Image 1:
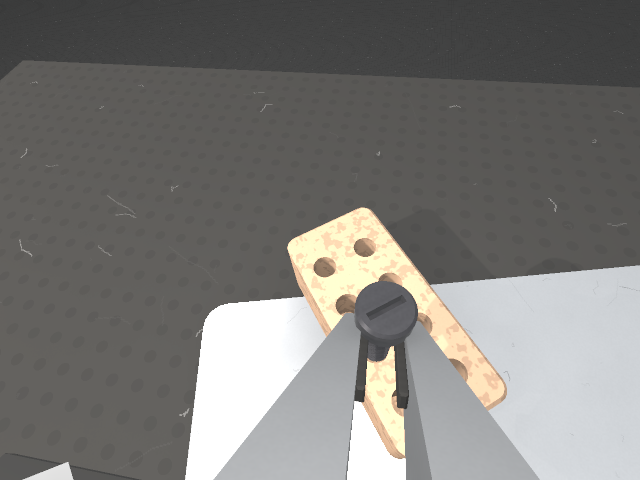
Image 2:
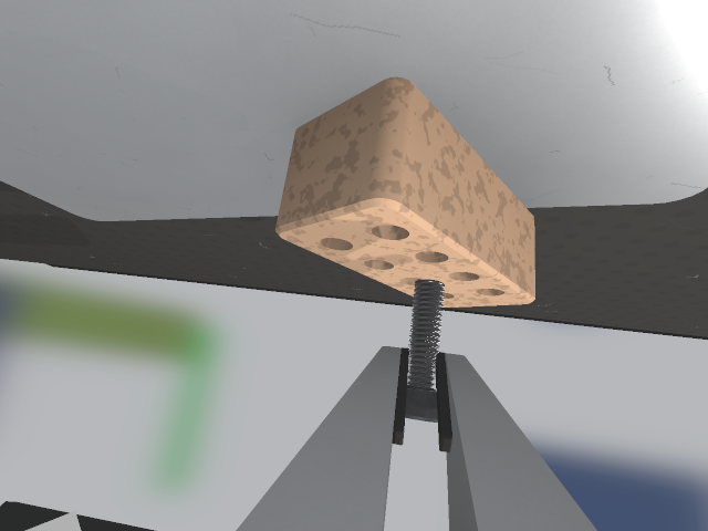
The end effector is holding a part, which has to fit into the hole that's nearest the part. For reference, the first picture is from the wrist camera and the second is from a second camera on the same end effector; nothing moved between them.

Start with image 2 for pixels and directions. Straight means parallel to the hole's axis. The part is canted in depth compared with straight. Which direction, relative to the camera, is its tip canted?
Toward the camera
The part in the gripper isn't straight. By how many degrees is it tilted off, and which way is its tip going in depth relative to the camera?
2°, tip toward the camera
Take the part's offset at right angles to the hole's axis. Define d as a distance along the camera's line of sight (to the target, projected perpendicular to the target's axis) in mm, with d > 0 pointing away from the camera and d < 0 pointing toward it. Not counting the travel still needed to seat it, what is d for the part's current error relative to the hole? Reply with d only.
-2.2
